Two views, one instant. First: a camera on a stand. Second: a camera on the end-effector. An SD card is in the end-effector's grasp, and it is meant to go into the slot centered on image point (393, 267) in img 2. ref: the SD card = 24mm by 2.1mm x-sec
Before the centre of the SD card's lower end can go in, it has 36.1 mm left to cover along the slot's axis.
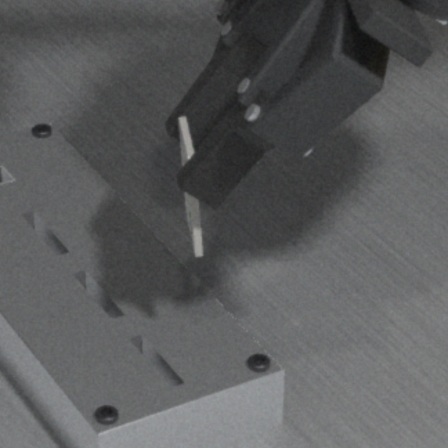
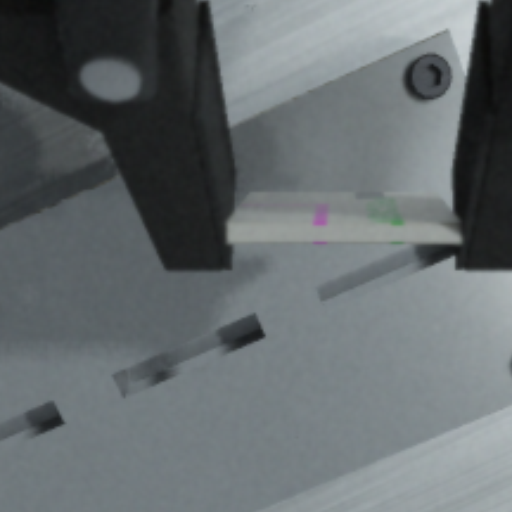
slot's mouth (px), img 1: (156, 360)
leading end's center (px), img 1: (194, 235)
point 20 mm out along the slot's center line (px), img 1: (156, 305)
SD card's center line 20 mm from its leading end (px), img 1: (189, 174)
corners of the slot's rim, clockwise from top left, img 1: (128, 338), (142, 334), (184, 383), (171, 387)
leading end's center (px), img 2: (343, 199)
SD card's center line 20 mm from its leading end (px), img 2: (343, 219)
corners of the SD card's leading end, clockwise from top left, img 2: (250, 191), (436, 191), (435, 208), (251, 208)
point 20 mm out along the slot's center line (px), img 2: (408, 280)
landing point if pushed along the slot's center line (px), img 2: (328, 191)
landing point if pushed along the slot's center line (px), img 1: (193, 335)
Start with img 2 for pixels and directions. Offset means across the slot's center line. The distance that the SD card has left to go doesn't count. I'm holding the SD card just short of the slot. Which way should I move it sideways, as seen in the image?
Right.
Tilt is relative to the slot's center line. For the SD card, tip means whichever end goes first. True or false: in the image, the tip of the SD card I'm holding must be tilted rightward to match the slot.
False
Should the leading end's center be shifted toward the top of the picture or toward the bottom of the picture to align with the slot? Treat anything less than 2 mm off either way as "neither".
down
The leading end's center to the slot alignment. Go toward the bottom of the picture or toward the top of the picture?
down
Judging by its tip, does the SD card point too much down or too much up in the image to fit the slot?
up
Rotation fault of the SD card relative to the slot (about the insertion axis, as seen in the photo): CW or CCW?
CW
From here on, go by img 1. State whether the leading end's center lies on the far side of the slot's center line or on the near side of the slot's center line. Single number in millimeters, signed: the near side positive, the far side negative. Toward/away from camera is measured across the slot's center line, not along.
-11.9
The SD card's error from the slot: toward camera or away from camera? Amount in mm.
Away from camera, 11.9 mm.
